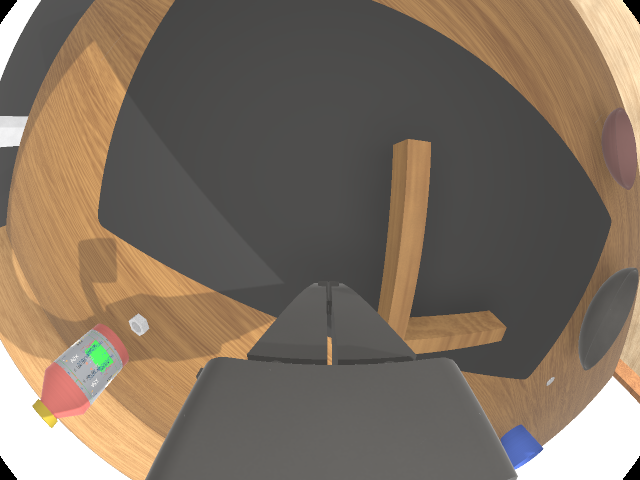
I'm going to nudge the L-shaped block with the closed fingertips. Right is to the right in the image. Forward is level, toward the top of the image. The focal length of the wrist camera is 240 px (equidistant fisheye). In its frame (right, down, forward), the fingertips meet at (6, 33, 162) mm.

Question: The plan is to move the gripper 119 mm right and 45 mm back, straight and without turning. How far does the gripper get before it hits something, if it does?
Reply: About 27 mm

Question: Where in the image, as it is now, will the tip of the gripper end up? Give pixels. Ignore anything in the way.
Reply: (465, 328)

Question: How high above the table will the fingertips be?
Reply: 11 mm
